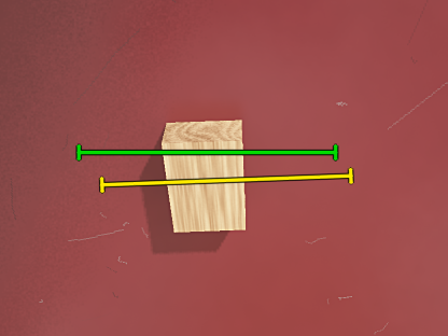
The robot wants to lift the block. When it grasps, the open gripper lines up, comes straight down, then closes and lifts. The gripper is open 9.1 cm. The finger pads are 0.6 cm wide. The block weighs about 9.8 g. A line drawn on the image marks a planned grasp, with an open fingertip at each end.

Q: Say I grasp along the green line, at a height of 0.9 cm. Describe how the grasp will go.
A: It's held firmly, and lifts cleanly.
